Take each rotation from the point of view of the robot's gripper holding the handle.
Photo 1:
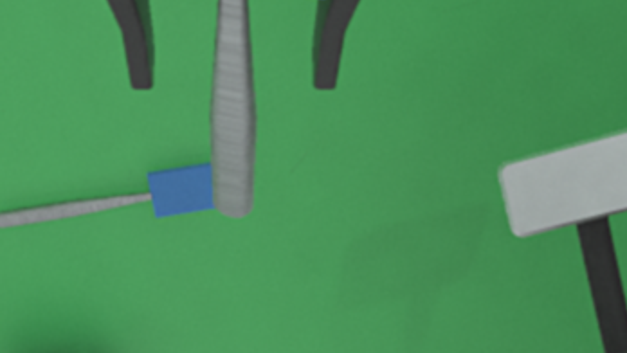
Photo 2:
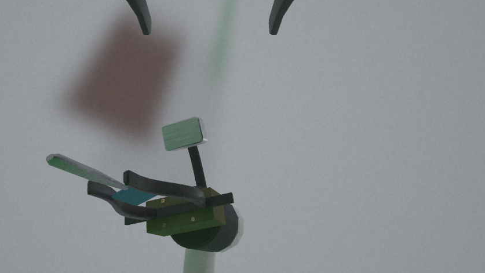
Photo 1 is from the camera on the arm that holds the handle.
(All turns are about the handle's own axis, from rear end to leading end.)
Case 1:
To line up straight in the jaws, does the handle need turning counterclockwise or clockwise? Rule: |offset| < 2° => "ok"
Counterclockwise
